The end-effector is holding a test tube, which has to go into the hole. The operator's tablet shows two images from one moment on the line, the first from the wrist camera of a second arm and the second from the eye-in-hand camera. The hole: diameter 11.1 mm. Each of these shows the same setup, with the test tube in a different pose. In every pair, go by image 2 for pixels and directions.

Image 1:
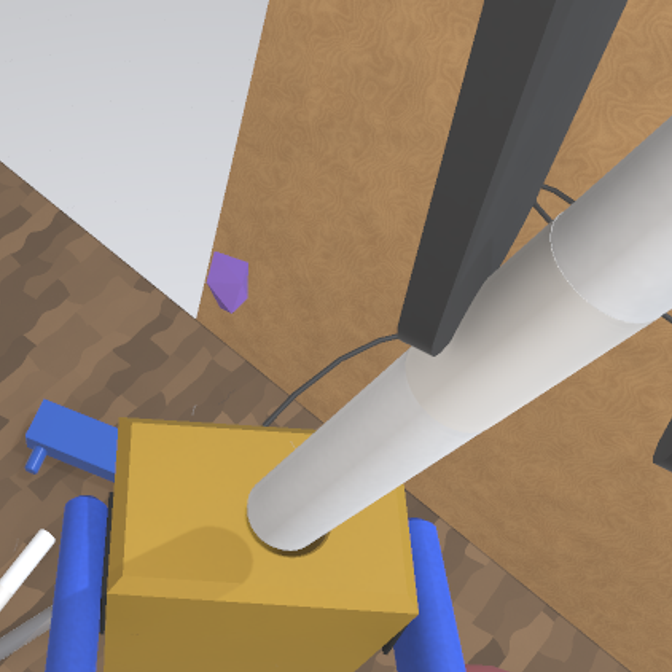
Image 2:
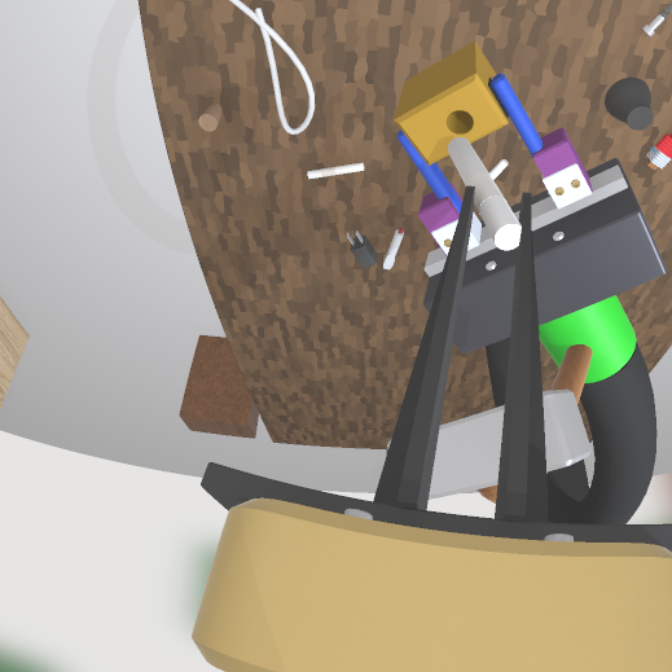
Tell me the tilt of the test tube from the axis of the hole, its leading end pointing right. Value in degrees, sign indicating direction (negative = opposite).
-13.7
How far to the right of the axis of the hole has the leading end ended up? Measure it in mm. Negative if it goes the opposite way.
-0.1
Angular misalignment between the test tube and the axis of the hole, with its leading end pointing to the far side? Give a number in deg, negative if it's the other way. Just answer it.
6.1
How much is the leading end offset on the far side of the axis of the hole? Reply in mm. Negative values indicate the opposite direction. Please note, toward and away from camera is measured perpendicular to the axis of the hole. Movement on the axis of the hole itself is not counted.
5.7
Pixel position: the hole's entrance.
(459, 122)
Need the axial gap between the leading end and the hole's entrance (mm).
10.2

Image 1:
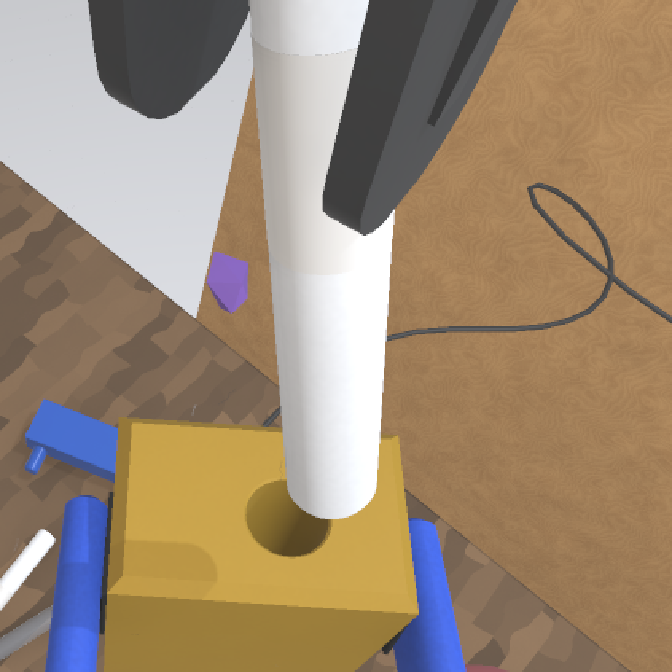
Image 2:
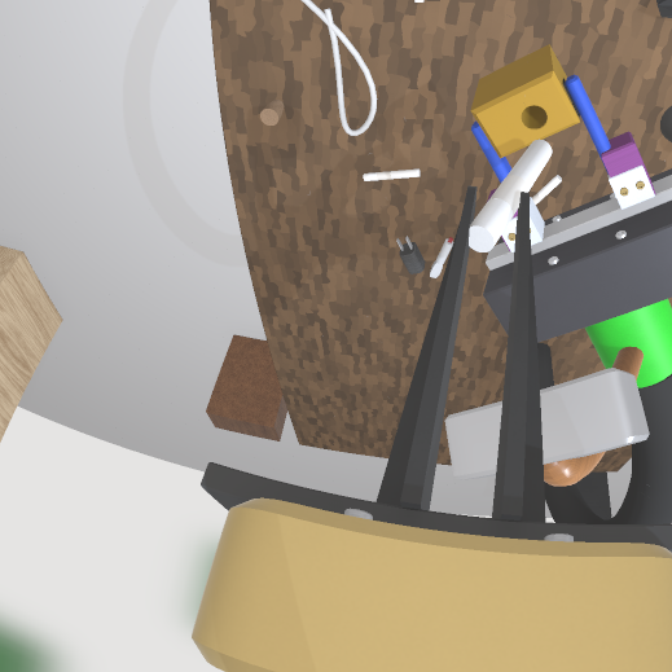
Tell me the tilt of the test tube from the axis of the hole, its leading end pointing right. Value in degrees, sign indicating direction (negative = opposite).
16.6
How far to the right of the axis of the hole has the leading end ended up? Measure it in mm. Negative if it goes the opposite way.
2.7
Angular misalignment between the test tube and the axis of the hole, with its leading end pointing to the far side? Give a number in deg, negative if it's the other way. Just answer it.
2.9
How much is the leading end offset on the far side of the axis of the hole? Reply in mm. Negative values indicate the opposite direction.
5.0
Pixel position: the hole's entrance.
(534, 117)
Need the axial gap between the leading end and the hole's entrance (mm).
20.5

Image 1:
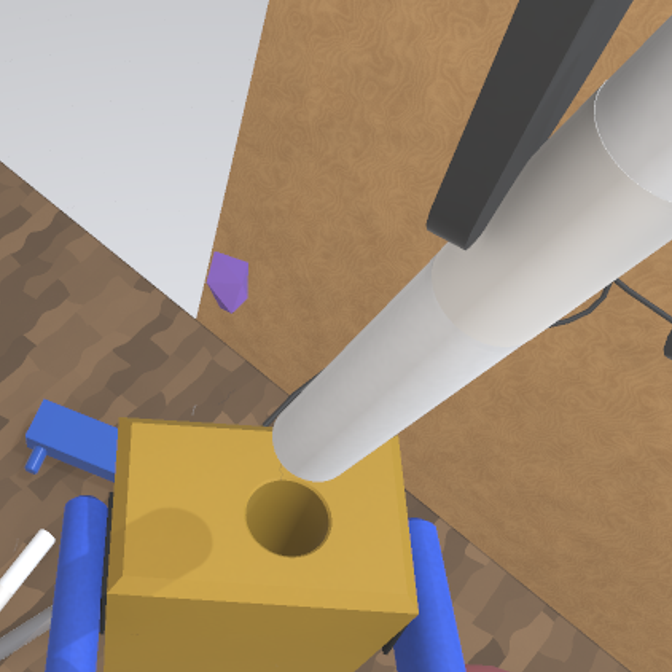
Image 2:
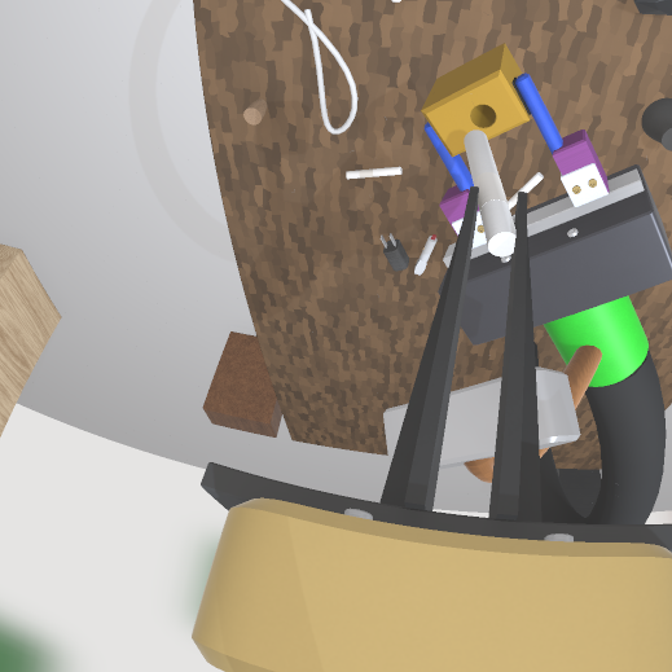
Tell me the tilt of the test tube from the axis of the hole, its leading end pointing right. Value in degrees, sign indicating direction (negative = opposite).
-12.8
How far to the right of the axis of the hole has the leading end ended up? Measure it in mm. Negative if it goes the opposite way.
-1.1
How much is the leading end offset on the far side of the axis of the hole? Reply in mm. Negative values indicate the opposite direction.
1.4
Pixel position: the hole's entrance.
(482, 116)
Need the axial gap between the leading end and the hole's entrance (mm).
20.1
